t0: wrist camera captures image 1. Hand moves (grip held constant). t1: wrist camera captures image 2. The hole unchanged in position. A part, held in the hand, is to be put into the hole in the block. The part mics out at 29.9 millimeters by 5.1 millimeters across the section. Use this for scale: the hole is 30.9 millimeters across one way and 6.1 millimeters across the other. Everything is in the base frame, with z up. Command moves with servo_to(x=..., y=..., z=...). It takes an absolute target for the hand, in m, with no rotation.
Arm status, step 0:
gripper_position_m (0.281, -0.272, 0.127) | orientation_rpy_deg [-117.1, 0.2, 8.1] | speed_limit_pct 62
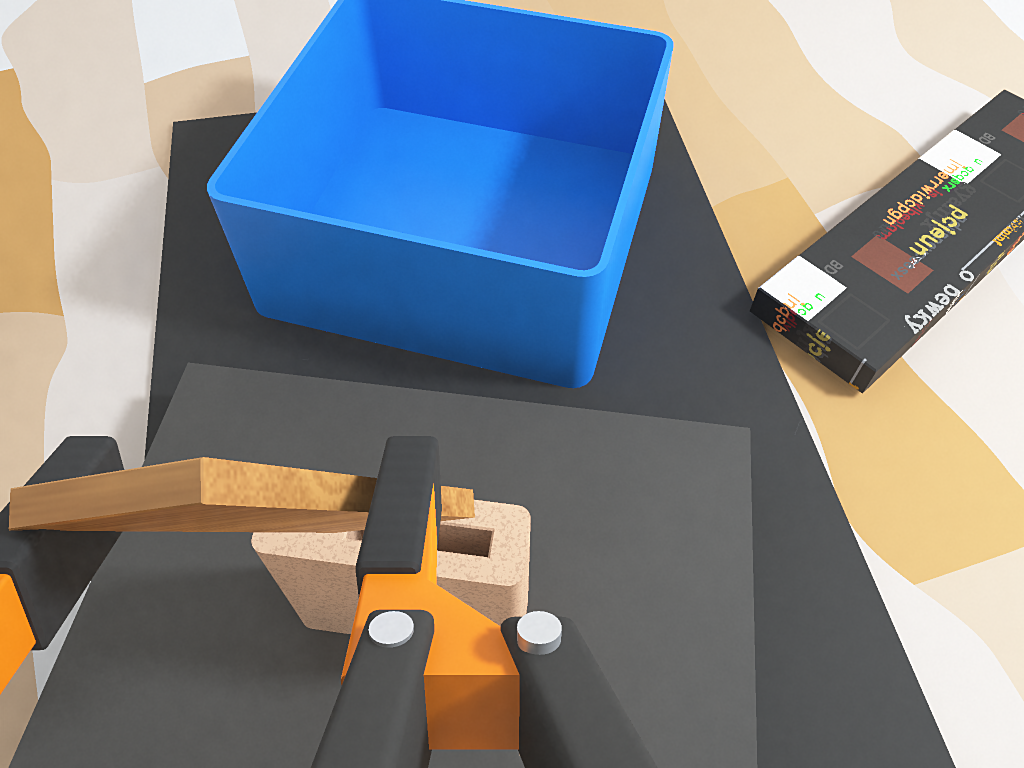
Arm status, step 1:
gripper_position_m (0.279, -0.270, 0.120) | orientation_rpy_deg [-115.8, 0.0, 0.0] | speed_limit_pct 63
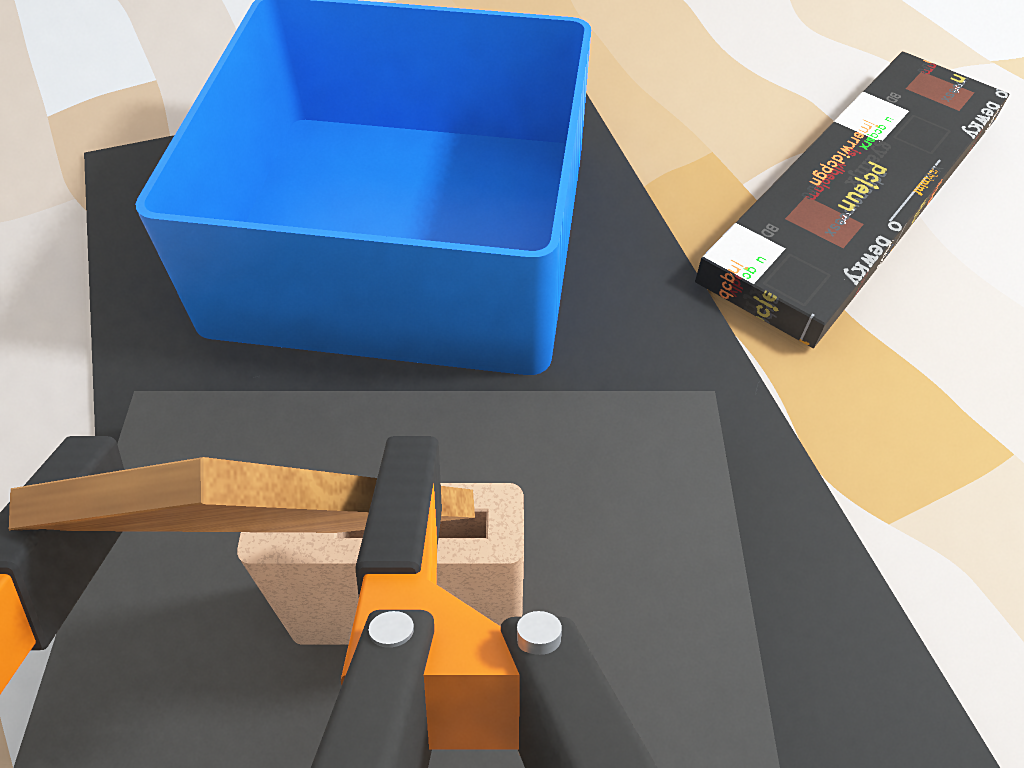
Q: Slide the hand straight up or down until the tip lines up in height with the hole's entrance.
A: servo_to(x=0.279, y=-0.270, z=0.104)
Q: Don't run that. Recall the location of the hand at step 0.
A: (0.281, -0.272, 0.127)
